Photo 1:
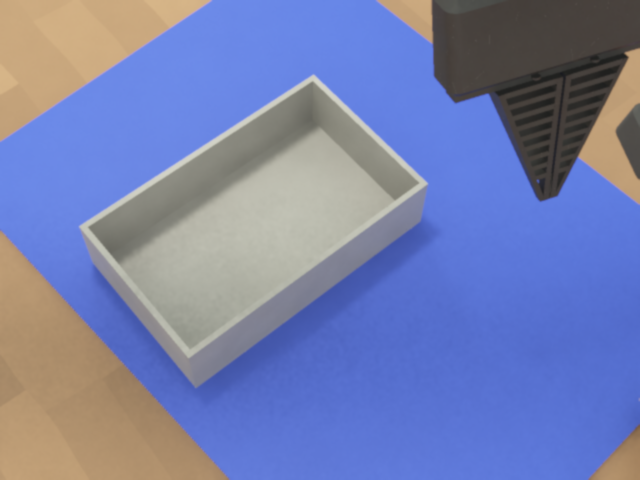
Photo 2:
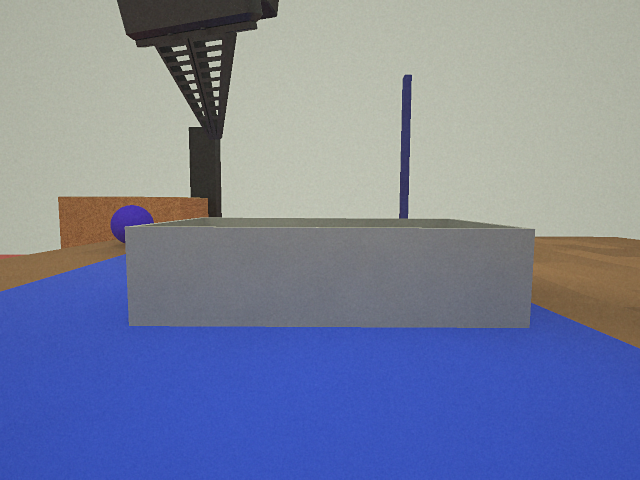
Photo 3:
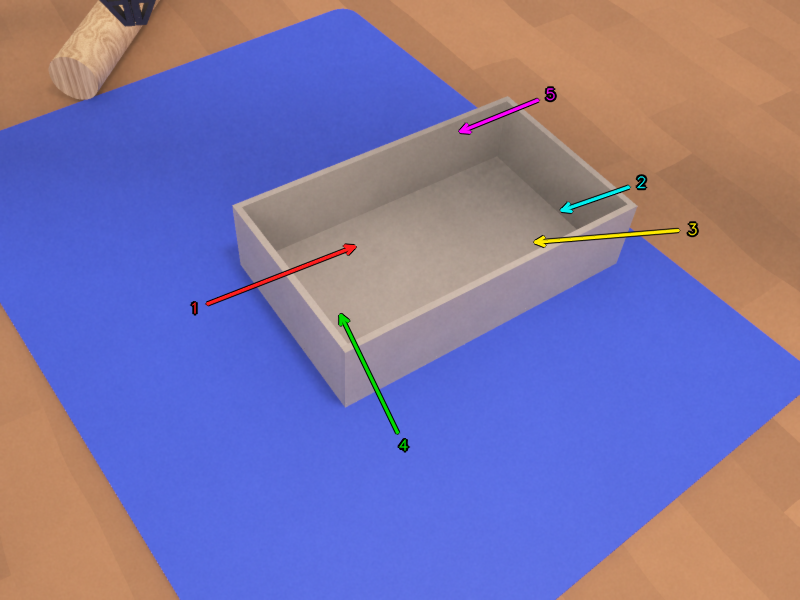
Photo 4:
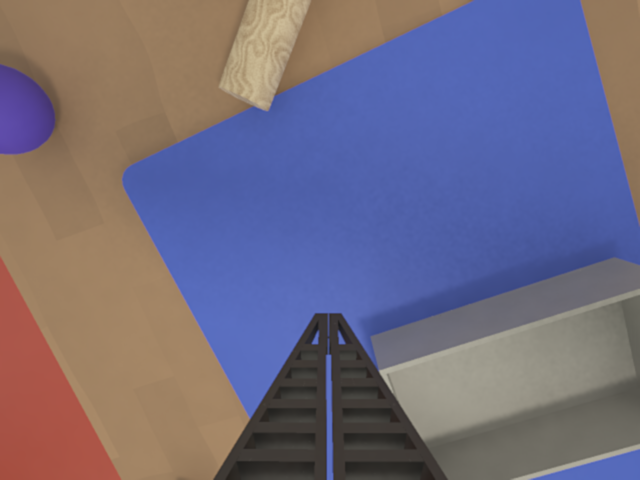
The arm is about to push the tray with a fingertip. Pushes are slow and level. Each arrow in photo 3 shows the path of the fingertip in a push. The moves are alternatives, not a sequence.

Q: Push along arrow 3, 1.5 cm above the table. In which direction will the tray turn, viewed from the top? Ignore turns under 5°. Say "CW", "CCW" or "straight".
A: straight

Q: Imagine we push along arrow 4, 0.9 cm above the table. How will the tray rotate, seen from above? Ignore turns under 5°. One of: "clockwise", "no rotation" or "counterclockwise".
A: clockwise
